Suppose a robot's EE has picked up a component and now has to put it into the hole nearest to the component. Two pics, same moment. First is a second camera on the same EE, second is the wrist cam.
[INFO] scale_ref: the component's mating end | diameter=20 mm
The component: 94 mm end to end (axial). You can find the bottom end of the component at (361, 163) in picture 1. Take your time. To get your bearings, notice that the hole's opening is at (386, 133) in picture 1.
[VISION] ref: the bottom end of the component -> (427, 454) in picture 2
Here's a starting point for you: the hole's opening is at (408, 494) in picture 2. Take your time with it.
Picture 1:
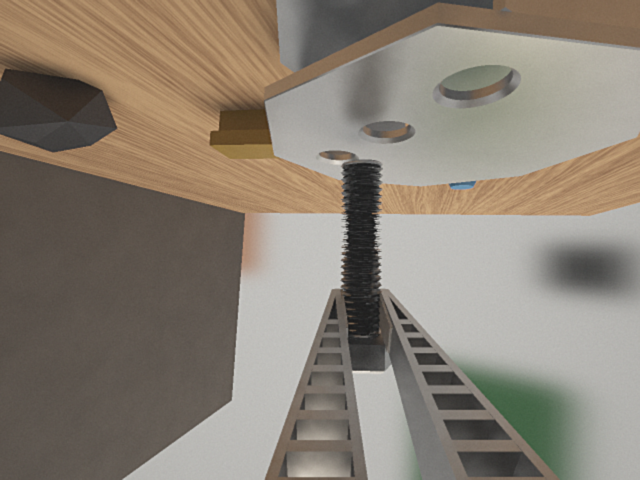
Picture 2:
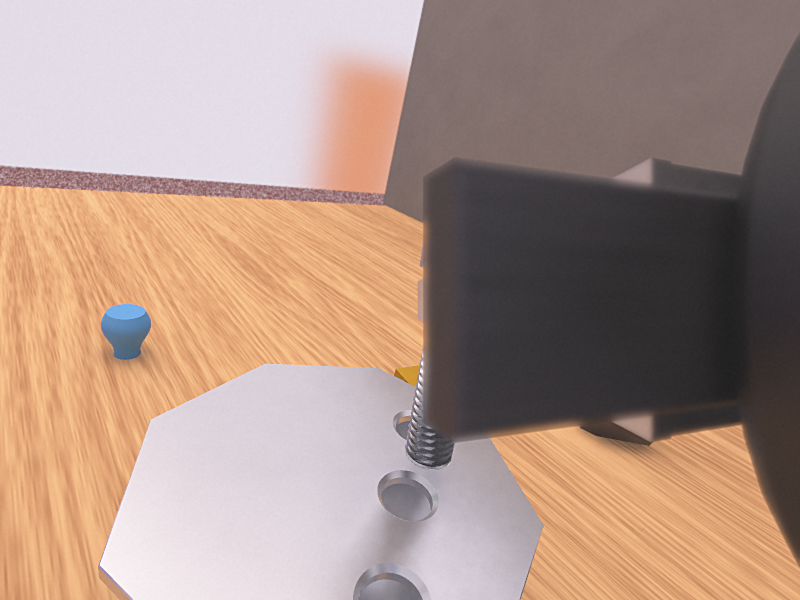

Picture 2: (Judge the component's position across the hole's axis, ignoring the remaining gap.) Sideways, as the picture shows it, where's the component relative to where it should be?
Too far right
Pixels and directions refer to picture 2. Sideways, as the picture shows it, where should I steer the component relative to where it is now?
Further left
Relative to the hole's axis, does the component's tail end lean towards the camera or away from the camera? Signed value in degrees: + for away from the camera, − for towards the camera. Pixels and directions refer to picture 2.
2
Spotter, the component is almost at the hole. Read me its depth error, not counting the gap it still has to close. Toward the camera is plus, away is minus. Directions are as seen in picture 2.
-12.0 mm
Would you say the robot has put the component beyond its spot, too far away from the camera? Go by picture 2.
Yes
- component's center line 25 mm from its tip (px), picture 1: (361, 216)
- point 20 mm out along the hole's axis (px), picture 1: (384, 177)
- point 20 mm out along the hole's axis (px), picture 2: (419, 456)
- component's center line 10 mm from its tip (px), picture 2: (431, 434)
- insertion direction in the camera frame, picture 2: [-0.21, 0.90, 0.38]
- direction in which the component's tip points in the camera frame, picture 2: [-0.14, 0.93, 0.34]
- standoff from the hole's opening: 12.0 mm
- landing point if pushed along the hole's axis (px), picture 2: (421, 476)
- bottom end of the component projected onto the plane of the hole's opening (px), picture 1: (363, 139)
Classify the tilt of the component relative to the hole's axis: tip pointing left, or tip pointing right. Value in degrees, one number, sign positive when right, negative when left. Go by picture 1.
-2
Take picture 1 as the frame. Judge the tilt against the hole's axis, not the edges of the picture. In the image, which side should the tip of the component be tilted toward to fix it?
Right
